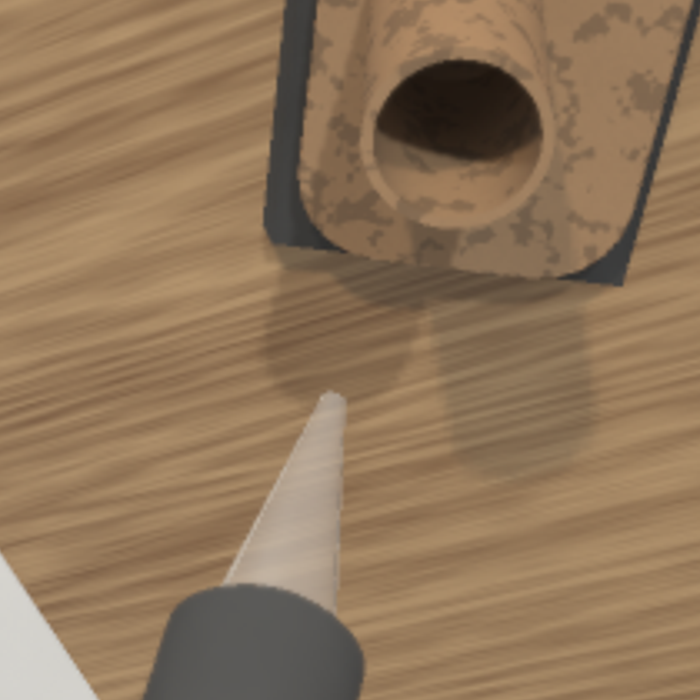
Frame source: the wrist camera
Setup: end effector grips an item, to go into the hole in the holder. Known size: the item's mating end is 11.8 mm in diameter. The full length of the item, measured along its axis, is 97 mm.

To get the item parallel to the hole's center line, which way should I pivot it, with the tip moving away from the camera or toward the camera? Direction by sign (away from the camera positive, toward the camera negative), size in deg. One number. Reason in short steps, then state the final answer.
If it were straight, the item would be seen about 36° from end-on
It's seen about 44° from end-on
Its rear end leans 44 - 36 = 8° away from the camera, so its tip points toward the camera
So: 8
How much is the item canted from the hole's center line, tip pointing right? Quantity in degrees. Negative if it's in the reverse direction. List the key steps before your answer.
Tip at [333, 401]
30 mm back along its center line: [268, 639]
If it were straight, that would be at [319, 613]
The difference has a component of 52.9 px left
At about 11.76 px/mm, that's 52.9 / 11.76 = 4.5 mm
Its rear end leans asin(4.5 / 30) = 9° that way, so its tip points right
So: 9
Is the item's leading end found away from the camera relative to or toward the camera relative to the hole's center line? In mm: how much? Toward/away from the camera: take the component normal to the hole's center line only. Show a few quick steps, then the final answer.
Tip at [333, 401], hole at [457, 141]
Gap along the axis ≈ 24.4 mm
Pushed straight in, it lands at [341, 264]
Its miss has a component of 123.2 px away from the camera
Scale that way ≈ 8.86 px/mm
Offset = 123.2 / 8.86 = 13.9 mm
So: Away, 13.9 mm
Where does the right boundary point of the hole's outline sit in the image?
[542, 141]
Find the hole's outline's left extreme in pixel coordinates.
[372, 141]
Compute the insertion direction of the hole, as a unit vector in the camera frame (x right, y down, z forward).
[0.05, -0.73, 0.68]
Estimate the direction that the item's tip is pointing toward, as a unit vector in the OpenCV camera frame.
[0.20, -0.79, 0.57]
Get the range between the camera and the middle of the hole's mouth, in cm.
17.8 cm
